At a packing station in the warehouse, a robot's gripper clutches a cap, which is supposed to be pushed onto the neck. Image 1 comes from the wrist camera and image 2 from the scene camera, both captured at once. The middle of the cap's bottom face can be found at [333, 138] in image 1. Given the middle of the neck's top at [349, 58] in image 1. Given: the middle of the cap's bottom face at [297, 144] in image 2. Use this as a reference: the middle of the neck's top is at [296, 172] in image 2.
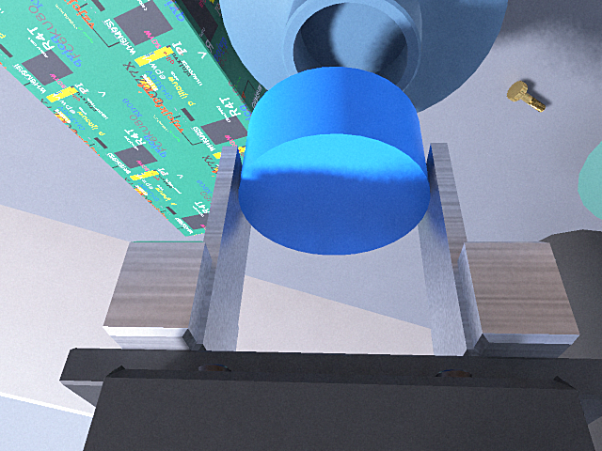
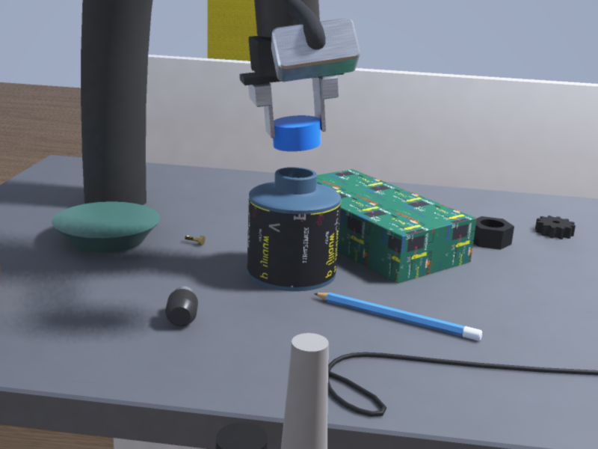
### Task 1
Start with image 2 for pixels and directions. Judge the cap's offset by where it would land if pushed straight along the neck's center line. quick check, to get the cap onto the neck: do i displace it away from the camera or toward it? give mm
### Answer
toward the camera, 7.2 mm

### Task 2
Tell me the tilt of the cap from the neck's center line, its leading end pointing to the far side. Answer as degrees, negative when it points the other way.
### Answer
1

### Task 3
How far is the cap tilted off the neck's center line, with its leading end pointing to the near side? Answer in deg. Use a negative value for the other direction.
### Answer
-1
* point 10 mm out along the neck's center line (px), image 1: [345, 81]
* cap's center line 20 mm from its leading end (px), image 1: [332, 201]
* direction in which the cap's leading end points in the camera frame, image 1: [0.05, -0.80, 0.60]
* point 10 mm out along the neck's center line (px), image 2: [296, 161]
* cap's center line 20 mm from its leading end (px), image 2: [295, 122]
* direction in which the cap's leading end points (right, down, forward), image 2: [0.07, 0.92, 0.37]
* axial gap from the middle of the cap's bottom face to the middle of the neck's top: 23.2 mm
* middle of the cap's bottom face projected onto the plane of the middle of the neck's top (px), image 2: [296, 170]
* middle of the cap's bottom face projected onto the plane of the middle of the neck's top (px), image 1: [342, 80]

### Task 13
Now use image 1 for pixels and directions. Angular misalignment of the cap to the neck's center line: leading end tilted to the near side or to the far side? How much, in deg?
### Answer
far side, 1°
